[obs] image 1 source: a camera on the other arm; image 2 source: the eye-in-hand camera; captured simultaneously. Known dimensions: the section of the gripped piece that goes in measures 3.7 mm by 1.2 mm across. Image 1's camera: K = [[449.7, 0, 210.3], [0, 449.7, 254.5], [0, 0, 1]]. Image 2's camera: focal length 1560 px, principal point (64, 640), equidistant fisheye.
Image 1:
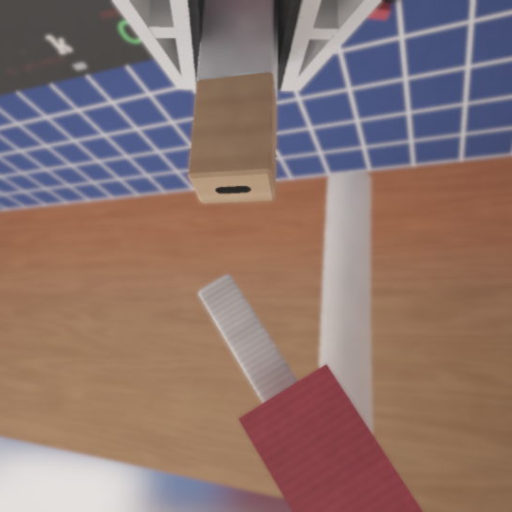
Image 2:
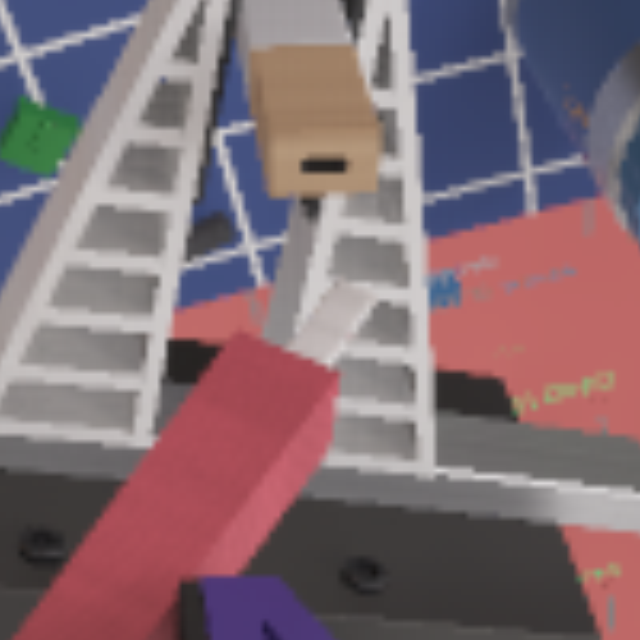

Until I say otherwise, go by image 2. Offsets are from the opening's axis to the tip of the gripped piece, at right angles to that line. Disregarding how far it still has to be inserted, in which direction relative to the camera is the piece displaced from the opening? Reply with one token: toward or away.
away
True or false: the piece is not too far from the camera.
False
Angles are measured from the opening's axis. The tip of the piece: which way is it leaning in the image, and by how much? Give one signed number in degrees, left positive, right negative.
-33°
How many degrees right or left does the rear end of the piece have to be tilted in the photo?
33° right.
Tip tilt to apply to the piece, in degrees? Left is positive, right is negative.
+33°
